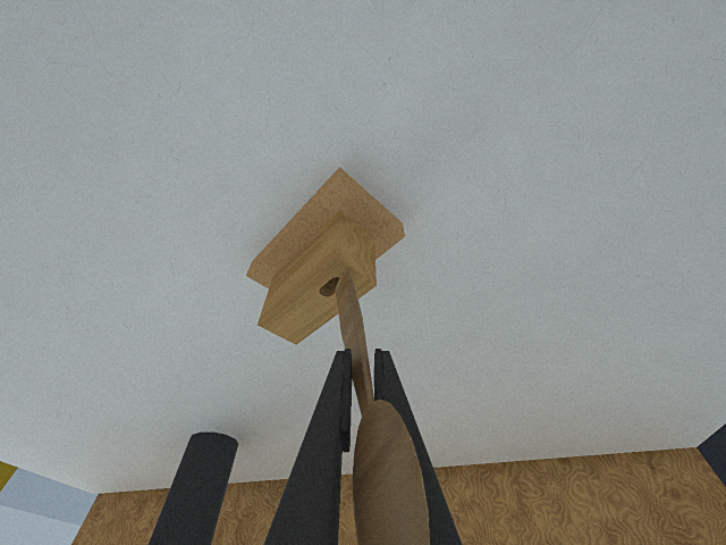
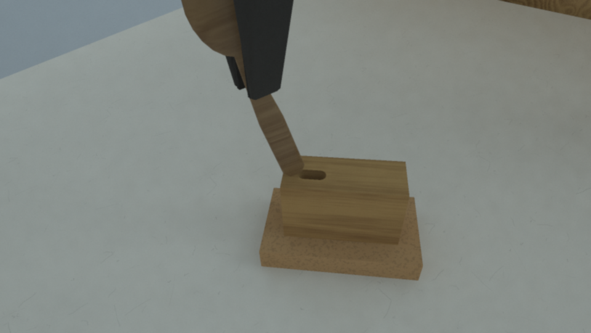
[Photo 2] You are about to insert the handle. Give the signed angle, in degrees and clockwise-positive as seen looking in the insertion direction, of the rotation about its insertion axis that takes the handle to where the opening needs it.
+17°
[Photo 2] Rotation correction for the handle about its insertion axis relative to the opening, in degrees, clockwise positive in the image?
+17
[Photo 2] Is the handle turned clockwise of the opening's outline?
No.
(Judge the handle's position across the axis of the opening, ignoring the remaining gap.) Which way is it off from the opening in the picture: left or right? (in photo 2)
Left
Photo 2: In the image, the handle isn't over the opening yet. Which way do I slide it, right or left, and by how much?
Right, 9.4 mm
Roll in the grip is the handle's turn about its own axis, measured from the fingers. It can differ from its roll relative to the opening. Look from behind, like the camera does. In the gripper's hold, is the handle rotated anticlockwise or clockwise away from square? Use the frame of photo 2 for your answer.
It's rotated clockwise by 25 degrees.
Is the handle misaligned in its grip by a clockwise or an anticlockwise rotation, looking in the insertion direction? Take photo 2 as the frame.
Clockwise
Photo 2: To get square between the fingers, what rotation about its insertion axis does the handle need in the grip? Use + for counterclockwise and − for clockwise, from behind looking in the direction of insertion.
25°
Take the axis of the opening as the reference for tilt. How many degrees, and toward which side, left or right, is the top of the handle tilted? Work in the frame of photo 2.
16 degrees, left
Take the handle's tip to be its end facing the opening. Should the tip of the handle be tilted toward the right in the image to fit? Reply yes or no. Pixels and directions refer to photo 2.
no
